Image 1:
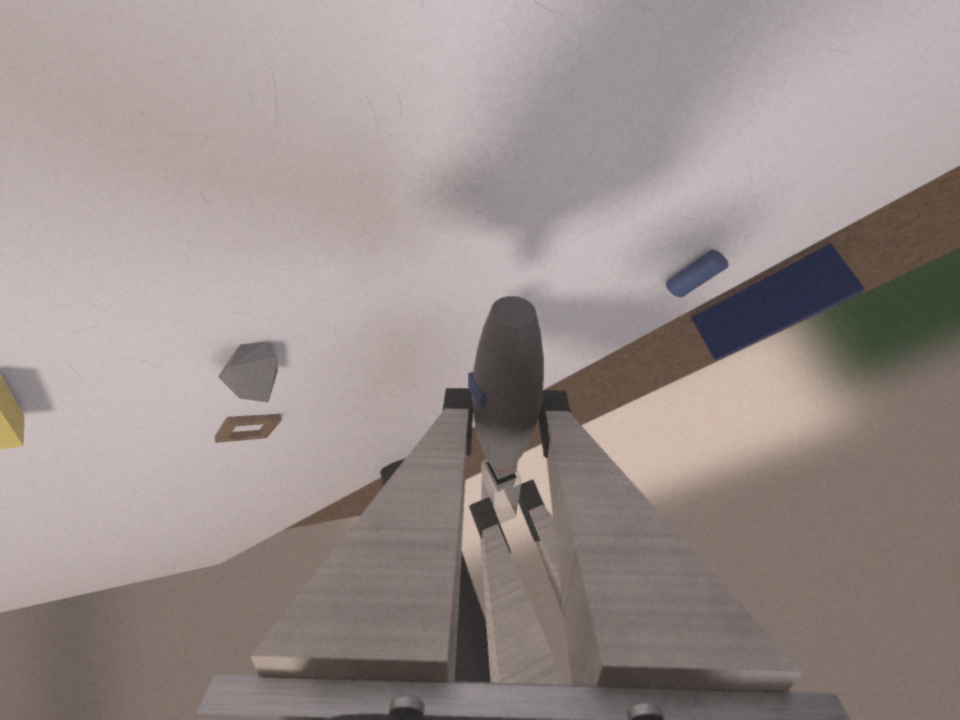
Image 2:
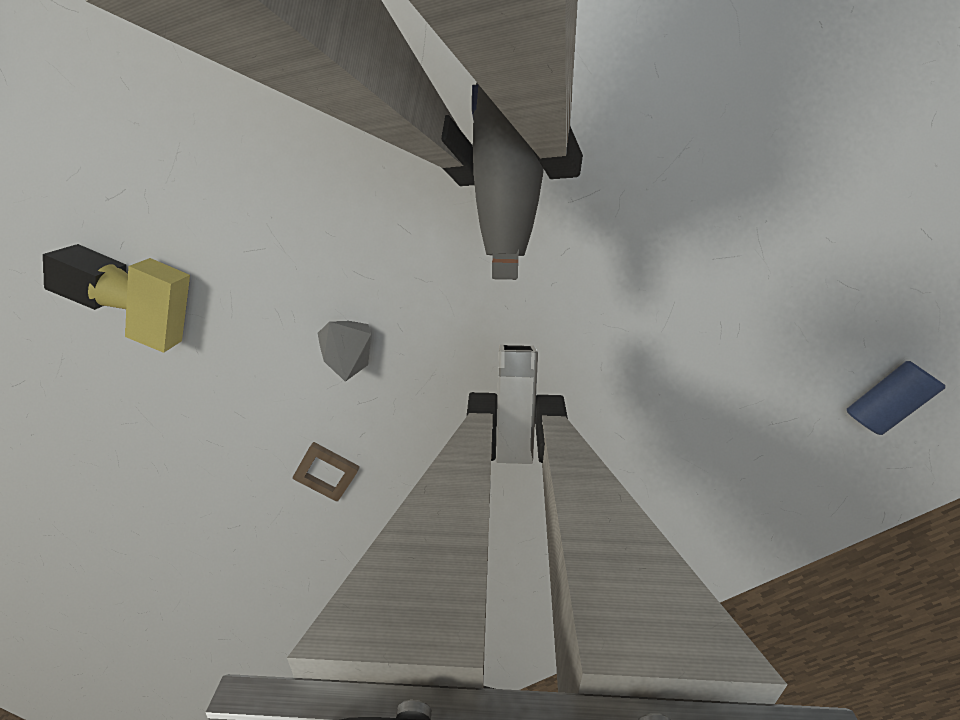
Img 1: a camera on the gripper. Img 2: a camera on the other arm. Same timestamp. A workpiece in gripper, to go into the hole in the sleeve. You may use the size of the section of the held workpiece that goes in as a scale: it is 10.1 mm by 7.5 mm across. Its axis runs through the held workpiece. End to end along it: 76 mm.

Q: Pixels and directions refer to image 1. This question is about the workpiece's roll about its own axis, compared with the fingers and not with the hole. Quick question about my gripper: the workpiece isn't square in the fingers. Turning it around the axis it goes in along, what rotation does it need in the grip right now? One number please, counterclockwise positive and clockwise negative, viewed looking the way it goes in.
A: -25°
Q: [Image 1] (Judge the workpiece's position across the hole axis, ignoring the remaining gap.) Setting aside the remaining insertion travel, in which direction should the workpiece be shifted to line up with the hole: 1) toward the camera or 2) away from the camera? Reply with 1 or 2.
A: 2
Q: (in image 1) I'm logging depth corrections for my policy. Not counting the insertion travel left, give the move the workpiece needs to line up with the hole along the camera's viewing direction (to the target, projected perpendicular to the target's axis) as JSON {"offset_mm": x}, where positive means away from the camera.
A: {"offset_mm": 10.2}
